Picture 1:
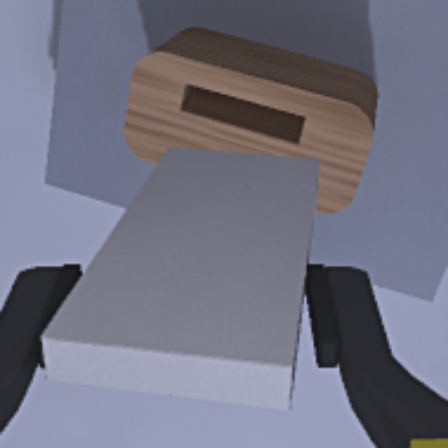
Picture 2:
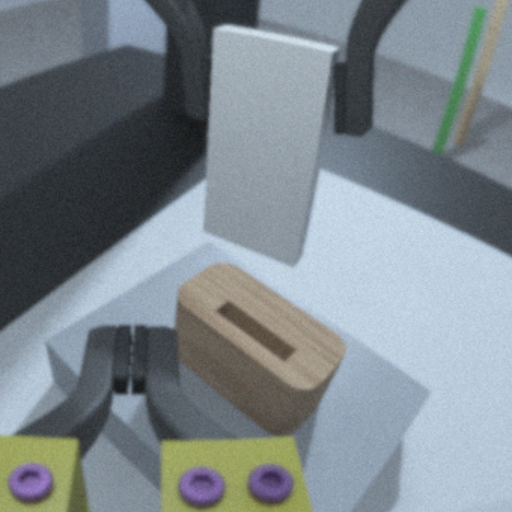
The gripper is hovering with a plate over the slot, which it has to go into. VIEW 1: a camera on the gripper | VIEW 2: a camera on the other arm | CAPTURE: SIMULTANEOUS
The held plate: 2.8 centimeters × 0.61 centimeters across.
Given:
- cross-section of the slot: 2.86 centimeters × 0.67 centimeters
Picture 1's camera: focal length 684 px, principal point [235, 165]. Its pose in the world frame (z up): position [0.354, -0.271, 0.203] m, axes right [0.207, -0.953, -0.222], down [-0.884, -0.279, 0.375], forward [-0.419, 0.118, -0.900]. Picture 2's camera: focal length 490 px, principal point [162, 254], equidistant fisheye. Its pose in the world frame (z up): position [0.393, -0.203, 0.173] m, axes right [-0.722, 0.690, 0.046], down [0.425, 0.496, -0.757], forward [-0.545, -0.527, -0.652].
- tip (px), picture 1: [242, 167]
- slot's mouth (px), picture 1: [241, 113]
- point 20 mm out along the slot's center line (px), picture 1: [220, 144]
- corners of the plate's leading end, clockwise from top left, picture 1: [168, 146], [320, 158], [317, 188], [169, 176]
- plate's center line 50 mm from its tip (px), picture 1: [179, 334]
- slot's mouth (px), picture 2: [255, 329]
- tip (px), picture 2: [251, 244]
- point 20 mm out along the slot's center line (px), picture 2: [267, 284]
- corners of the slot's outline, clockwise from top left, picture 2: [215, 310], [228, 300], [297, 349], [284, 361]
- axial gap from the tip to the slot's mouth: 31.6 mm
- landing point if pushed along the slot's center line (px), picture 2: [235, 320]
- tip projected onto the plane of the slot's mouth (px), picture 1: [272, 114]
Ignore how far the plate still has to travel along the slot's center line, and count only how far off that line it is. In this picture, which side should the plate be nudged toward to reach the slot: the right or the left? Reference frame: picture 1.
It should be nudged toward the left.
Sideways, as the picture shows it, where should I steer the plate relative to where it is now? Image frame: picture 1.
Further left
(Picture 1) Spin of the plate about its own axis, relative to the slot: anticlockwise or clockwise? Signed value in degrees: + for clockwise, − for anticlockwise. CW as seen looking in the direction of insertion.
-11
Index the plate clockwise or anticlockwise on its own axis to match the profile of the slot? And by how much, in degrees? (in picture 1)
clockwise, 11°
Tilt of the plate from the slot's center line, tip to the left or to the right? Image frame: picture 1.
left
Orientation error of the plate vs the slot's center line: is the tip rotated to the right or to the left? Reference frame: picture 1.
left
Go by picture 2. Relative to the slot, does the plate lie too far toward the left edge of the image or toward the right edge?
It lies too far toward the left edge.
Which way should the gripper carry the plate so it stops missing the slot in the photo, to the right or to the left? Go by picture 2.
It should carry it to the right.
